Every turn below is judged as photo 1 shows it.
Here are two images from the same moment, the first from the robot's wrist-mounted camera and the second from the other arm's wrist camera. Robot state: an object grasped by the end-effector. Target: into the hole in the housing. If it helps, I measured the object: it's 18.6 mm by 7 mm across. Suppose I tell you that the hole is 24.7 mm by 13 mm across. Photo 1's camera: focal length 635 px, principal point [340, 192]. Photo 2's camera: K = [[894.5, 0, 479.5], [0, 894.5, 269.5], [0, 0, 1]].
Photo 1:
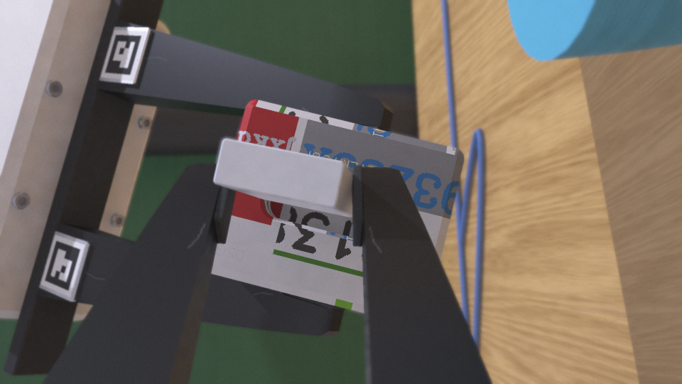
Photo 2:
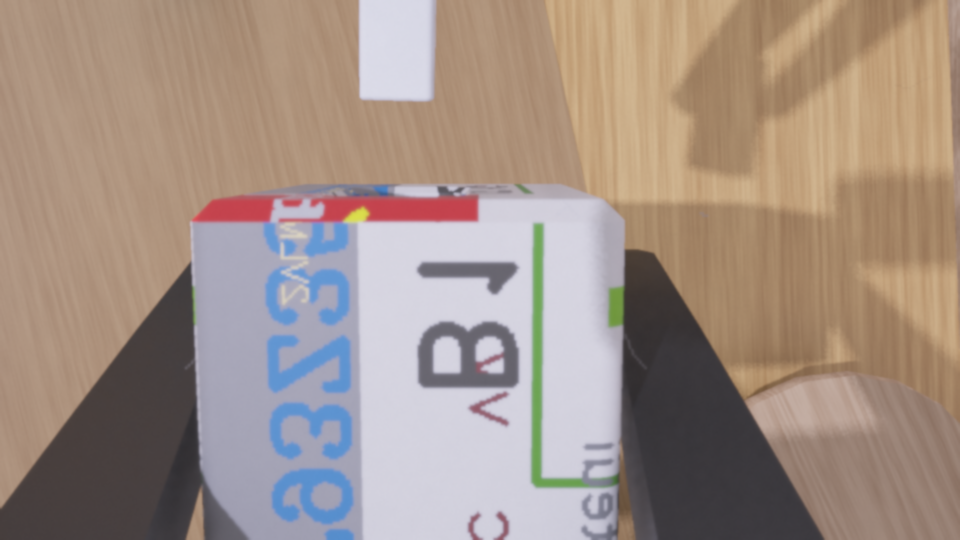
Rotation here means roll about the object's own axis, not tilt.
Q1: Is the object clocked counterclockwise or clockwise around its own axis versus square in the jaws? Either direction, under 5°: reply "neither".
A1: clockwise
